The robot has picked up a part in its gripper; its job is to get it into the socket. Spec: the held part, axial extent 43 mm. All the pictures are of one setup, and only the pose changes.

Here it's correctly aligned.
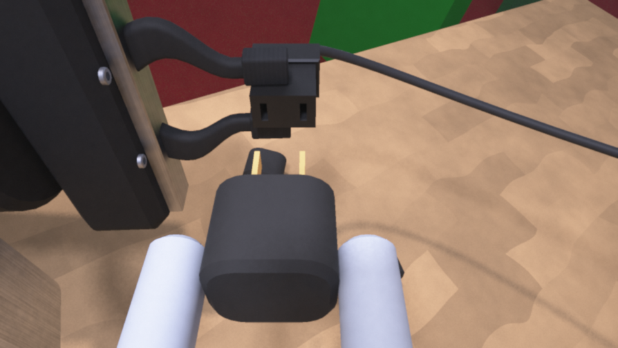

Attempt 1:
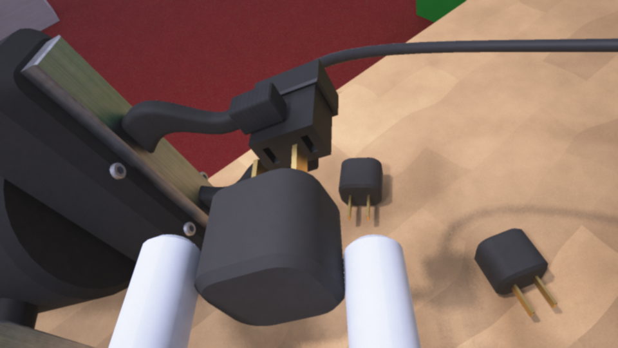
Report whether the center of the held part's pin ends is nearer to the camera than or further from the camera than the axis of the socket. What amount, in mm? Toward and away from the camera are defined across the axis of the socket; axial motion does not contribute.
0.3 mm nearer

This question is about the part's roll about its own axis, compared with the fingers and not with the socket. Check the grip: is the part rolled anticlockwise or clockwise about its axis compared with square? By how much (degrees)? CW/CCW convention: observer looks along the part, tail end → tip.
27° anticlockwise

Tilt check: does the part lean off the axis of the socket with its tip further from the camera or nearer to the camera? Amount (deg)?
2° further

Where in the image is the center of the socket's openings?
(289,150)

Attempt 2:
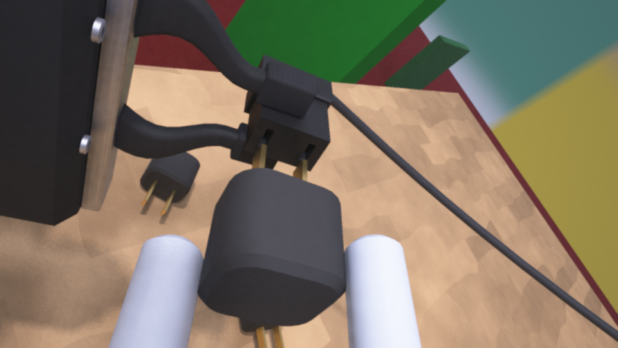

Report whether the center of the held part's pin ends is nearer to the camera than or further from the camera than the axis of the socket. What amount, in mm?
3.9 mm further

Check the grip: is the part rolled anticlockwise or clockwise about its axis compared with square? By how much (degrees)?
28° clockwise

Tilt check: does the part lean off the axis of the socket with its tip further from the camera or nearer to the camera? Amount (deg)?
2° nearer

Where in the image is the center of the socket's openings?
(287,145)

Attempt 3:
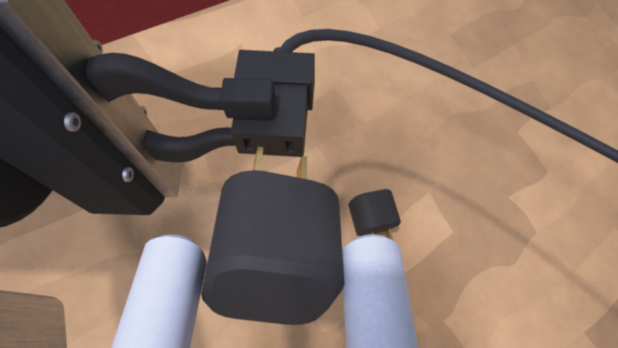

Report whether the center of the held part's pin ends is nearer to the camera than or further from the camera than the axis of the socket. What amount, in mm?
4.5 mm nearer

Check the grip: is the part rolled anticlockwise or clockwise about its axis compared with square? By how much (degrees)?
16° clockwise

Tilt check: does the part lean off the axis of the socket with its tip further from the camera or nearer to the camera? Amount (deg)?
19° further

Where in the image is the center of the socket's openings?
(268,145)

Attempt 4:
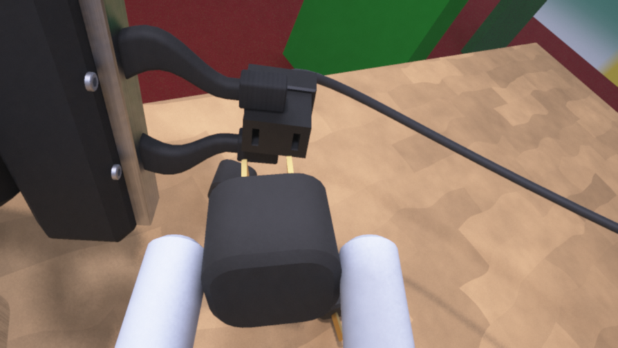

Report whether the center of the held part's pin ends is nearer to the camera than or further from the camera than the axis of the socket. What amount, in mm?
0.6 mm nearer

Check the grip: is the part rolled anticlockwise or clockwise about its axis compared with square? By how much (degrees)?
0°

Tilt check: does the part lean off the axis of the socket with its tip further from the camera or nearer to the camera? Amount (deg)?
4° further

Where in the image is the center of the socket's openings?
(275,139)

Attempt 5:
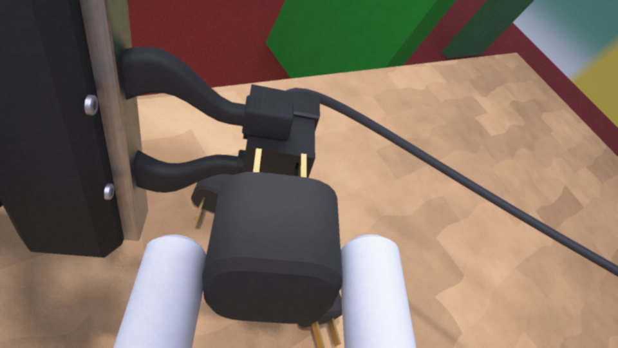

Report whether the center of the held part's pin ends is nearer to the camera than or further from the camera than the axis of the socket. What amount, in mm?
8.1 mm nearer

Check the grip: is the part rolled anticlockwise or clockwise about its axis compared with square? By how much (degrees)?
9° clockwise

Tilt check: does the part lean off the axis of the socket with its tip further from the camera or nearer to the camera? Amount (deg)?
0°

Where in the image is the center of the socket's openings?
(277,167)

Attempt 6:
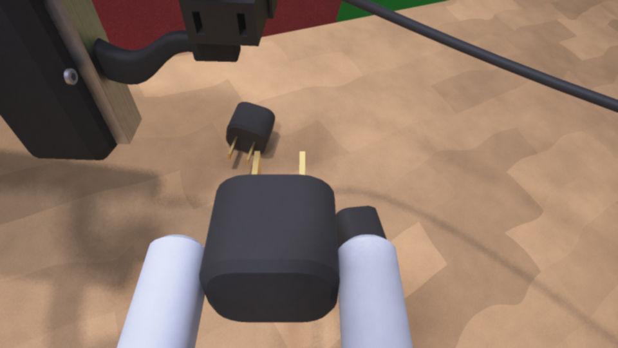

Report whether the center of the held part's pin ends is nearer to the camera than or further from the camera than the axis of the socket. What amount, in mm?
17.7 mm further

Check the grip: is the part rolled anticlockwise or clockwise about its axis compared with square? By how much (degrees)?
0°

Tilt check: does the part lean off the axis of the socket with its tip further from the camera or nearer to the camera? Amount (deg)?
4° further

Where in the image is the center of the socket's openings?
(220,24)

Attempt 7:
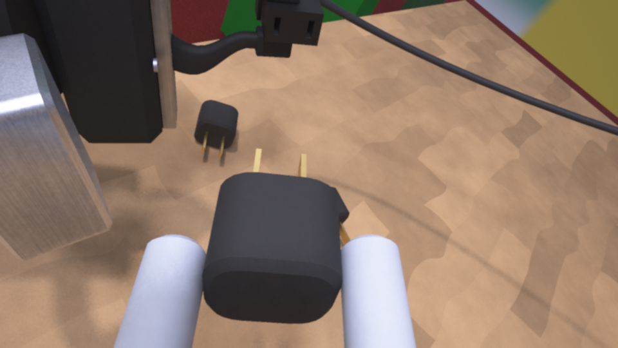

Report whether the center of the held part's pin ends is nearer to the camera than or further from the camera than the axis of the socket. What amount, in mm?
5.8 mm further

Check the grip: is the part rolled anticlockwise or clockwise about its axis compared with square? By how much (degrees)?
9° clockwise

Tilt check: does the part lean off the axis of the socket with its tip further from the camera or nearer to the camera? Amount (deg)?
3° further

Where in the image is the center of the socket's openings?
(293,27)
